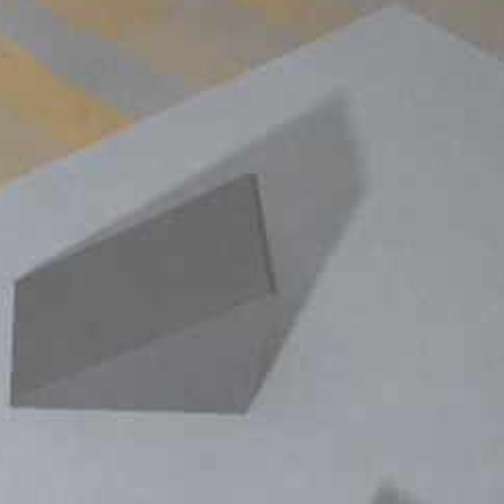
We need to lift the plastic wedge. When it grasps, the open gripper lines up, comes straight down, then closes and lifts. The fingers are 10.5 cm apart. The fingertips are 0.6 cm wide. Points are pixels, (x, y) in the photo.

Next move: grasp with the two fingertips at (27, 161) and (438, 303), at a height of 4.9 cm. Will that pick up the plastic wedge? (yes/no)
no
